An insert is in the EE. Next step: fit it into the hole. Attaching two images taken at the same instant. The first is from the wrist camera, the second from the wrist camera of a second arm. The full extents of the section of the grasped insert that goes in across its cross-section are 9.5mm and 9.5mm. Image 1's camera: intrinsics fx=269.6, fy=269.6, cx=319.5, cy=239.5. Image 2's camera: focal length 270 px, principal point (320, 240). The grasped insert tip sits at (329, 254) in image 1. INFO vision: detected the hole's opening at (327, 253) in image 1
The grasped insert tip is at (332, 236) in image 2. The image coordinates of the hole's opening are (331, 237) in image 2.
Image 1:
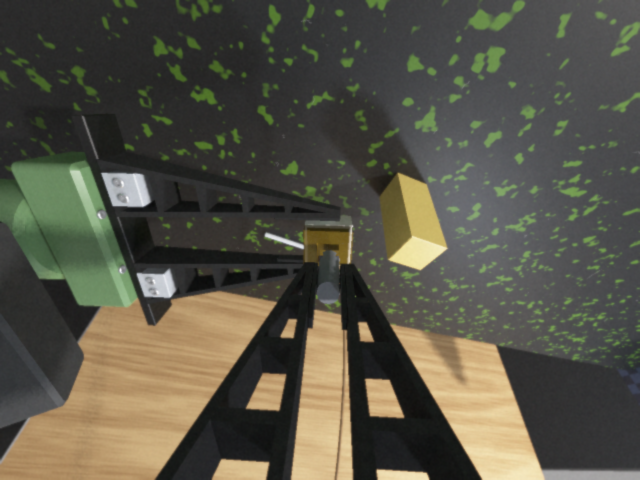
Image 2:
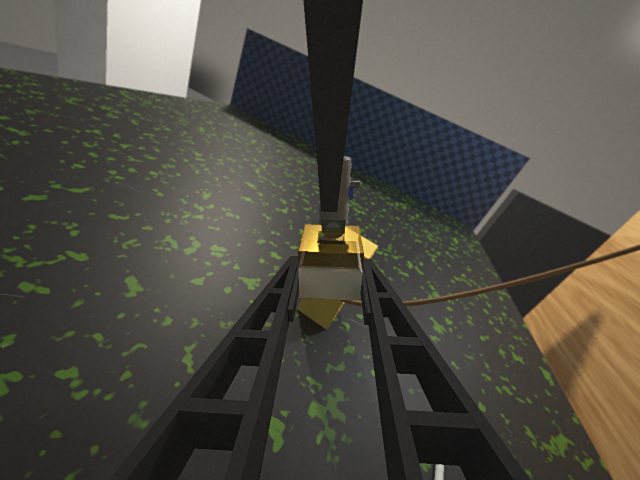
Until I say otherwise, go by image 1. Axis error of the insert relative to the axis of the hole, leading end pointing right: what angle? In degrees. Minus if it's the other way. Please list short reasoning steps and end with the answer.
Leading end at (329, 254)
30 mm back along its center line: (328, 289)
If it were straight, that would be at (328, 289)
The difference has a component of 0.0 px left
At about 2.35 px/mm, that's 0.0 / 2.35 = 0.0 mm
Its back end leans asin(0.0 / 30) = 0° that way
So: 0
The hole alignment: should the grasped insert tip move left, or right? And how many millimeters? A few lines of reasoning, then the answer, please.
Leading end at (329, 254), hole at (327, 253)
Gap along the axis ≈ 0.1 mm
Pushed straight in, it lands at (329, 254)
Its miss has a component of 2.1 px right
Scale that way ≈ 1.9 px/mm
Offset = 2.1 / 1.9 = 1.1 mm
So: Left, 1.1 mm
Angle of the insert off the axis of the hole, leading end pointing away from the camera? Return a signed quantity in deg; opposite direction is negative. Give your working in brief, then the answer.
Leading end at (329, 254)
30 mm back along its center line: (328, 289)
If it were straight, that would be at (328, 289)
The difference has a component of 0.2 px towards the camera
At about 1.9 px/mm, that's 0.2 / 1.9 = 0.1 mm
Its back end leans asin(0.1 / 30) = 0° that way
So: 0
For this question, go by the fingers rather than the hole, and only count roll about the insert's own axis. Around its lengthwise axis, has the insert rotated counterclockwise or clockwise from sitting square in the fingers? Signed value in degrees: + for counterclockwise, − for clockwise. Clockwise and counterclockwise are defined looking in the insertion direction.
0
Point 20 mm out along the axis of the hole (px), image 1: (326, 275)
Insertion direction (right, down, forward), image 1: [0.05, -0.45, 0.89]
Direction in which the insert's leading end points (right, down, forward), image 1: [0.05, -0.45, 0.89]
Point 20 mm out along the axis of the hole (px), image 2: (332, 191)
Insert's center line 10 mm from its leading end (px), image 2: (333, 214)
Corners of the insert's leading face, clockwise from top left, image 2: (328, 233), (337, 234), (337, 238), (327, 238)
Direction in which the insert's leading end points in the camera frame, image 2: [-0.01, 0.89, 0.46]
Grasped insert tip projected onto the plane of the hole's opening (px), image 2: (332, 236)
